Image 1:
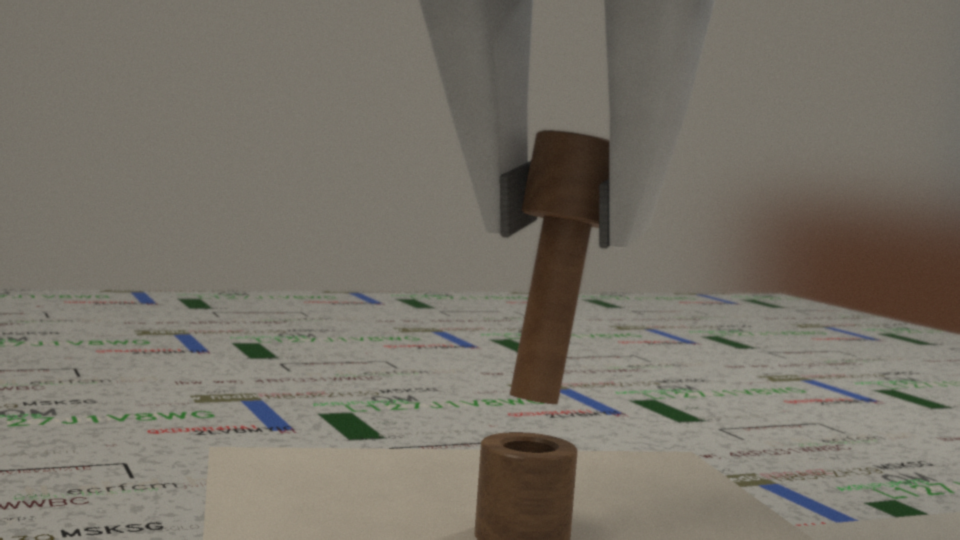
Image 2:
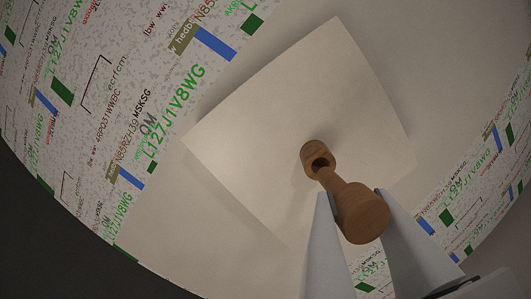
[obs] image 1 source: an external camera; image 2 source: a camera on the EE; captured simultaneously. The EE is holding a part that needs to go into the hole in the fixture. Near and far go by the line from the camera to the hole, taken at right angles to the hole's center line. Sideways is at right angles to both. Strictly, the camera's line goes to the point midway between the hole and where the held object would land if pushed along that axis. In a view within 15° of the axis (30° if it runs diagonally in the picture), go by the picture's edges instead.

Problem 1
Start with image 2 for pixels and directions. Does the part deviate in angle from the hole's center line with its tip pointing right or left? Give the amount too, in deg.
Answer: 7° left
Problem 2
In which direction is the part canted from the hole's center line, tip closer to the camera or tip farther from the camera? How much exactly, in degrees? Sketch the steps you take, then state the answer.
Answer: If it were straight, the part would be seen about 32° from end-on
It's seen about 26° from end-on
Its tail end leans 32 - 26 = 6° closer to the camera, so its tip points farther from the camera
Answer: 6° farther
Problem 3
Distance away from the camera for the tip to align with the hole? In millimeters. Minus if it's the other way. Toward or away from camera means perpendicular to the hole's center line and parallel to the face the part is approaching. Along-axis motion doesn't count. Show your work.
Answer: Image 2: tip at (324, 175), hole at (320, 166)
Image 1: tip at (533, 399), hole at (529, 444)
Let g be the gap along the axis, d the offset away from image 2's camera, and s the offset to the right in image 2
s ≈ 0.1 mm
In image 2 it looks 6.0 mm out along the axis: 0.49 g + 0.87 d = 6.0
In image 1 it looks 10.0 mm out along the axis: 0.97 g - 0.26 d + 0.03 s = 10.0
Solving: g = 10.6 mm, d = 0.9 mm
Answer: -0.9
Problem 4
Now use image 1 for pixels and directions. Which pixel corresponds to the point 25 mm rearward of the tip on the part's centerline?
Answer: (554, 288)
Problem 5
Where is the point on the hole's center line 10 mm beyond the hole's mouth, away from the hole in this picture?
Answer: (532, 400)
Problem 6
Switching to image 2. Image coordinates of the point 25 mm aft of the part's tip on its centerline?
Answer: (339, 190)
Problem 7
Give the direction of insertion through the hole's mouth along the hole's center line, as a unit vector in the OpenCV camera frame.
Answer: [0.00, -0.37, 0.93]
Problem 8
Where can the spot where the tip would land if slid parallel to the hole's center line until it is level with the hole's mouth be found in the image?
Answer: (321, 167)
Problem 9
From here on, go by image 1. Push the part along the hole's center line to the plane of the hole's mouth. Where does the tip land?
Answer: (530, 445)
